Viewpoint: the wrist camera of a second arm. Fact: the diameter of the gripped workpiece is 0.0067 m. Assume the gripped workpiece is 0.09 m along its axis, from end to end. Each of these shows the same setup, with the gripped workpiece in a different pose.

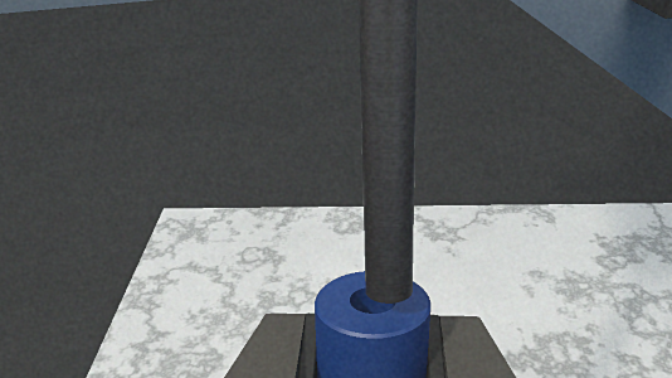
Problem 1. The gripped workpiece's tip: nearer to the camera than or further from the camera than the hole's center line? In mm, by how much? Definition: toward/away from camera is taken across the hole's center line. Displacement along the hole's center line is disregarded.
Nearer, 3.8 mm
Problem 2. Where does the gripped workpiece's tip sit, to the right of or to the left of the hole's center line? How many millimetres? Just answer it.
Right, 2.3 mm
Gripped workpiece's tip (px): (389, 290)
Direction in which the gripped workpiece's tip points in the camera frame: [0.01, 0.90, 0.44]
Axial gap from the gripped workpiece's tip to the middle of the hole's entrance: 4.2 mm

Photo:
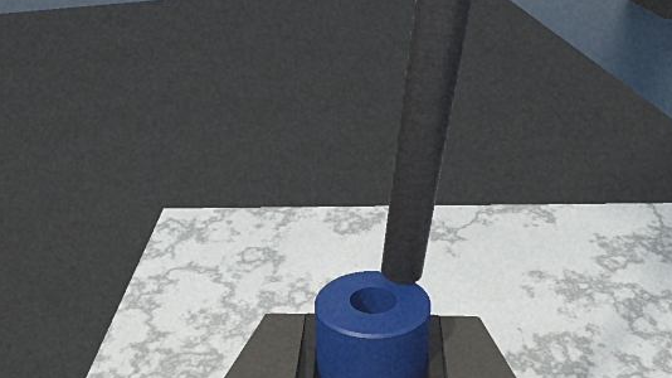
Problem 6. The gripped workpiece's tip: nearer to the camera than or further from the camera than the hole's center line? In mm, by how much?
Further, 6.7 mm
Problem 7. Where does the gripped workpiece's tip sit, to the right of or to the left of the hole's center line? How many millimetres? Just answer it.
Right, 4.3 mm
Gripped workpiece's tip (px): (401, 270)
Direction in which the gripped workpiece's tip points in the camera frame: [-0.10, 0.82, 0.57]
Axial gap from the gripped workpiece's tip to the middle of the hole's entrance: 1.2 mm

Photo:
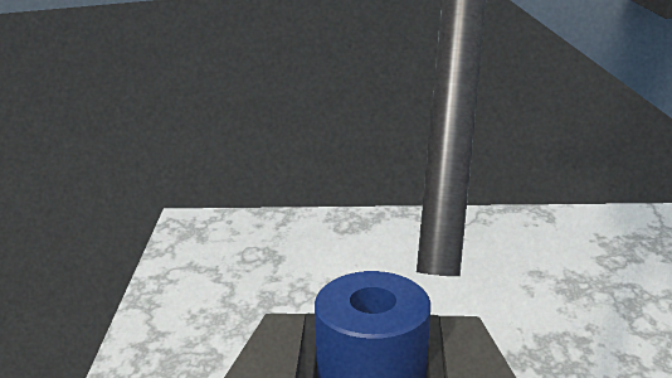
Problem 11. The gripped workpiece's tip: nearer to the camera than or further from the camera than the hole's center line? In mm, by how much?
Further, 2.7 mm
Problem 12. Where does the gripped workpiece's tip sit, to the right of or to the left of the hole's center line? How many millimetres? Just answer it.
Right, 9.6 mm
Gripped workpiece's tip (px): (438, 274)
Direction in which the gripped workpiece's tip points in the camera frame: [-0.09, 1.00, 0.00]
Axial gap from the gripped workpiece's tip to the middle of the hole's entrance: 3.4 mm

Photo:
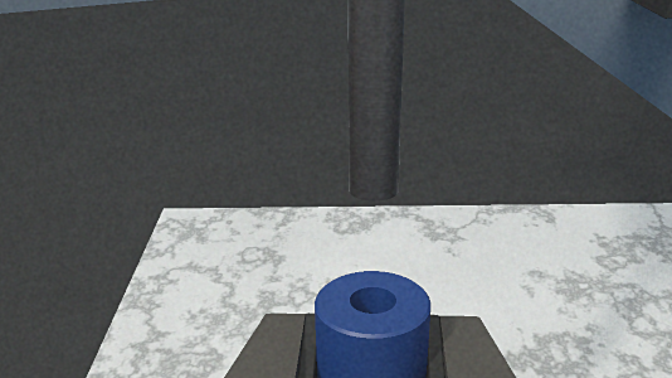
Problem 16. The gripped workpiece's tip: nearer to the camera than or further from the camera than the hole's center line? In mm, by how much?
Further, 0.1 mm
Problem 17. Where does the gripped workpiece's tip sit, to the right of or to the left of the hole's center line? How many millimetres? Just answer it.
Left, 0.1 mm
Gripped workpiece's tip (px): (373, 190)
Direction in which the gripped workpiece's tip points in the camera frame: [-0.02, 0.88, 0.47]
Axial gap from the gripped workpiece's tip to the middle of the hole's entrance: 17.9 mm

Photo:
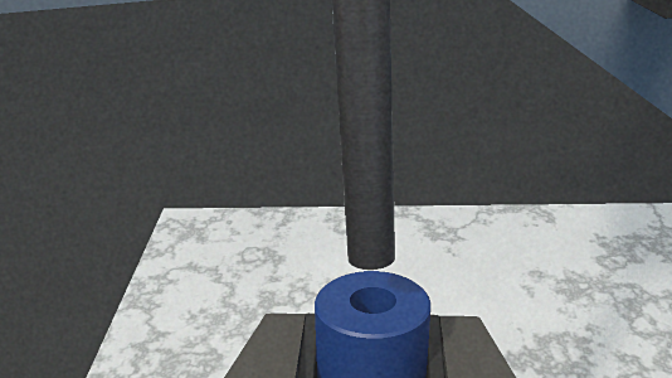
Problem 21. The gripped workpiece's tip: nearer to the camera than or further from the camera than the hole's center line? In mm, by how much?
Nearer, 2.3 mm
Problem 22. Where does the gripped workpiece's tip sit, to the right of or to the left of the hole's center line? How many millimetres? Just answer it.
Left, 0.3 mm
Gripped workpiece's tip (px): (371, 258)
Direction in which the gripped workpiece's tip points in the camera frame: [0.03, 0.89, 0.45]
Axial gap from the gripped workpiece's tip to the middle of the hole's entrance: 8.6 mm

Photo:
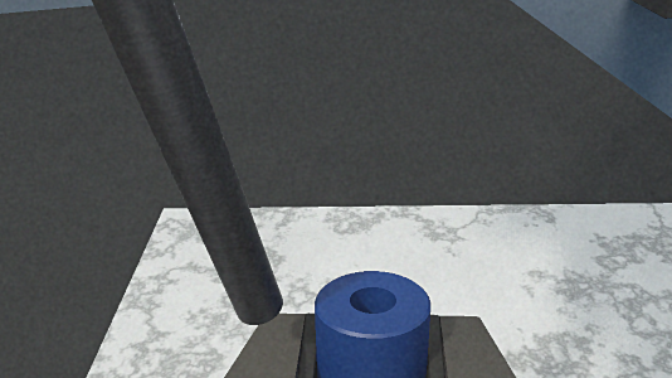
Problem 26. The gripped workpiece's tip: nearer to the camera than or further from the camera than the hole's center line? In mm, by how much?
Nearer, 3.6 mm
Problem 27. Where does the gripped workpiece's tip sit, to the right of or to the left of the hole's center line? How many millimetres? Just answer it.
Left, 16.4 mm
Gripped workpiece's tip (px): (259, 306)
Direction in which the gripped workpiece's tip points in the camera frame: [0.13, 0.72, 0.68]
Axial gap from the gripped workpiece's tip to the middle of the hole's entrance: 2.3 mm

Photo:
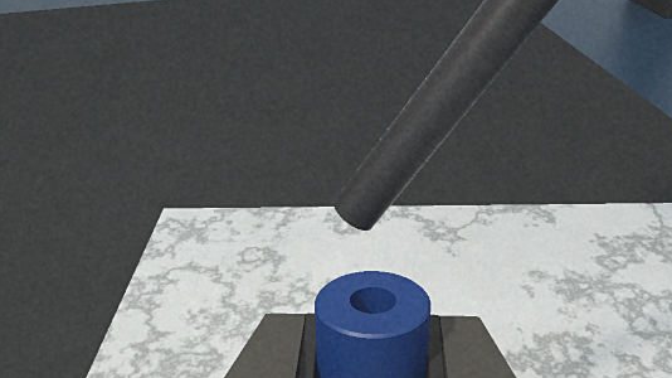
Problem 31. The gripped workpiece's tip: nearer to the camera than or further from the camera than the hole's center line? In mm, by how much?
Further, 1.7 mm
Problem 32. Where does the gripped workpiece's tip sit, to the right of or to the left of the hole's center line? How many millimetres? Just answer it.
Left, 2.9 mm
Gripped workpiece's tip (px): (353, 213)
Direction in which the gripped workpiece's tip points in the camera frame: [-0.57, 0.67, 0.47]
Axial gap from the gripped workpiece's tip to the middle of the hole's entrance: 13.6 mm

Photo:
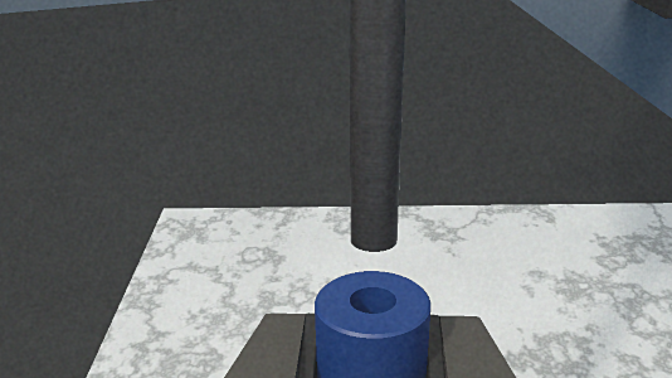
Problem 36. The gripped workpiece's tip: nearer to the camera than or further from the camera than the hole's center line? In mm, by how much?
0.0 mm
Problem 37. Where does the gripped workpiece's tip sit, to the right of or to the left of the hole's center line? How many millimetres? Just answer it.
0.0 mm
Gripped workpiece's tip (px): (373, 240)
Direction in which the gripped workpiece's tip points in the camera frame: [-0.02, 0.88, 0.47]
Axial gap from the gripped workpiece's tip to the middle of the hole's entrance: 10.2 mm
